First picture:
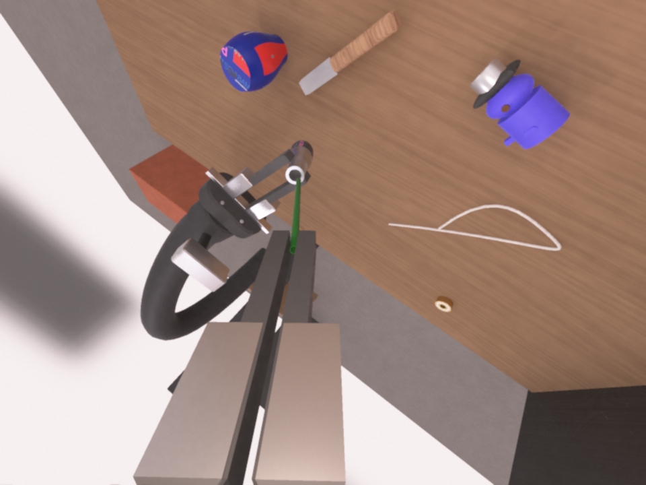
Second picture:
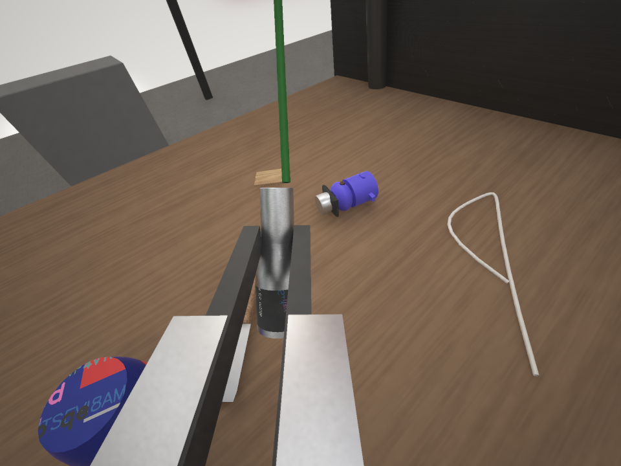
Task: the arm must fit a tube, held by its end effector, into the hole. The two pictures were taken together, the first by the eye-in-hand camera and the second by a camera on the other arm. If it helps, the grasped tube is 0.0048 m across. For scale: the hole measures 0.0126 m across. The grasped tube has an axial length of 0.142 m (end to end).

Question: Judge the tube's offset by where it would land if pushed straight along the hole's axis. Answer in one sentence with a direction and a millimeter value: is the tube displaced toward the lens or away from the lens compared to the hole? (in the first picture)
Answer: It is displaced 3.0 mm away from the lens.
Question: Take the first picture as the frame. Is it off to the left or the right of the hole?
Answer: right
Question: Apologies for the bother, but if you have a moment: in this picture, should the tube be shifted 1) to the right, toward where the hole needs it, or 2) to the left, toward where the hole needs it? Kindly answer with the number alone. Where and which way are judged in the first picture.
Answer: 2
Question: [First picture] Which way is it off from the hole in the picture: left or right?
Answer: Right
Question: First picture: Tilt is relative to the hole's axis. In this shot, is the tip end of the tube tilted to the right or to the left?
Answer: It's tilted to the left.
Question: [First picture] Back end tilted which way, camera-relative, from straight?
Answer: Toward the camera.
